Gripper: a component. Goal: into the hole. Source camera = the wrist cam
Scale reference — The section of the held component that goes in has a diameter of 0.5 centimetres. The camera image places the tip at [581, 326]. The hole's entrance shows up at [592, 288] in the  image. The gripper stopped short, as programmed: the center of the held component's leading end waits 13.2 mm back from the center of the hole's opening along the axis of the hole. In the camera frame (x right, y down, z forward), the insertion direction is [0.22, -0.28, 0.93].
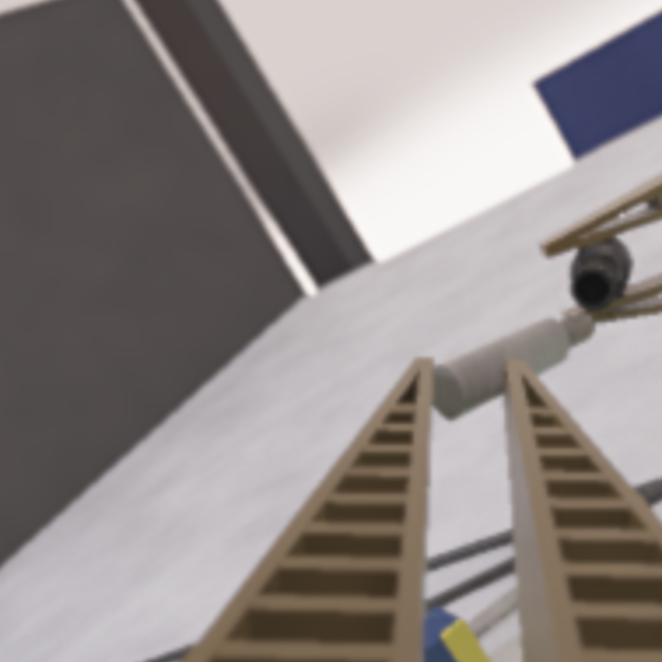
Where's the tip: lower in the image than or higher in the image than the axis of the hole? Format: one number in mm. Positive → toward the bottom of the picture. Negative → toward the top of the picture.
3.4

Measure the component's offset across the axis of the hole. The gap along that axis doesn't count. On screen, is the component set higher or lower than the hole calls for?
lower

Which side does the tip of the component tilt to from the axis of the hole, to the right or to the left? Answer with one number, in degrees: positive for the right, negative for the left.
18.4

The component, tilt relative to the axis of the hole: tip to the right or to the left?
right
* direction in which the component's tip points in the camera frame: [0.52, -0.23, 0.82]
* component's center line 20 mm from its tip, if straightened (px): [567, 360]
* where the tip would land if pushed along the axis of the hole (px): [589, 308]
